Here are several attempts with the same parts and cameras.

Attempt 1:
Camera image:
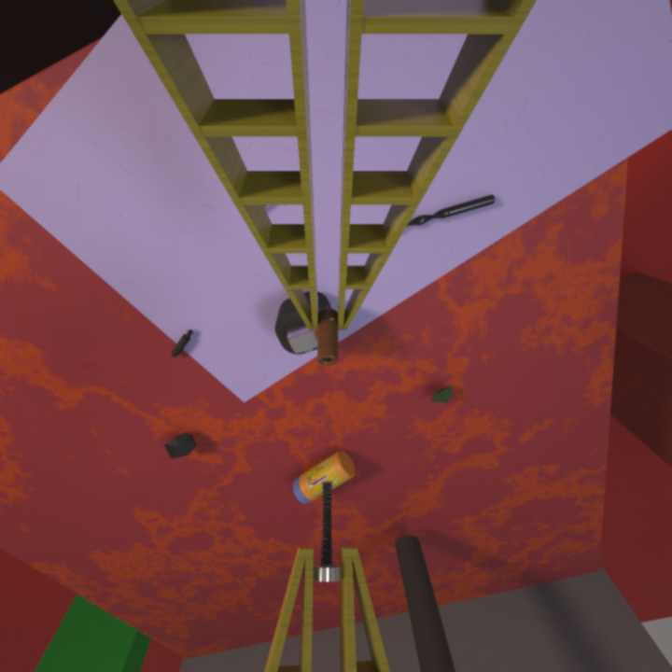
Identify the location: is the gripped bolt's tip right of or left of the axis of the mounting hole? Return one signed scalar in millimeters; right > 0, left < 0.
0.0

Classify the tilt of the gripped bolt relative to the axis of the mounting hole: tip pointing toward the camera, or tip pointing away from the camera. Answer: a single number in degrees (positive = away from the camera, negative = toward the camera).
0

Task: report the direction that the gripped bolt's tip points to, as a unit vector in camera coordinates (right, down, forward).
[0.00, -0.87, 0.50]

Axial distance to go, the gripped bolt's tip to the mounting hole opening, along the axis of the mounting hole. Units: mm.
44.3 mm

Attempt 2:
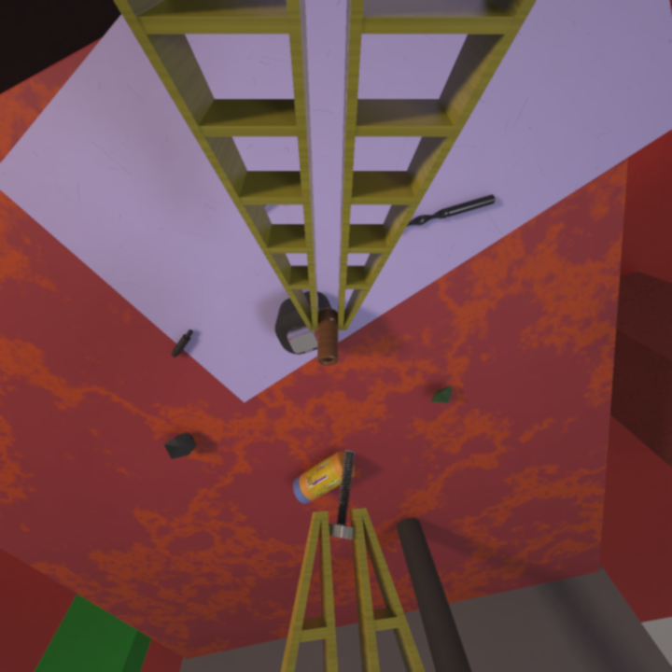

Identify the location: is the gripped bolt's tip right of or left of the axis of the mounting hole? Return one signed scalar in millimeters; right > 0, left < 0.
+8.0

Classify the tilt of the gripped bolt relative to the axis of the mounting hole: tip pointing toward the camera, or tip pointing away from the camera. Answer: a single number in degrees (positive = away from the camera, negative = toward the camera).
+2

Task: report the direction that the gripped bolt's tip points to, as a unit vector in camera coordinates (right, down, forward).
[0.16, -0.84, 0.52]

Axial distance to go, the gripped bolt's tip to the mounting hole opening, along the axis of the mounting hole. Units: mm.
34.3 mm
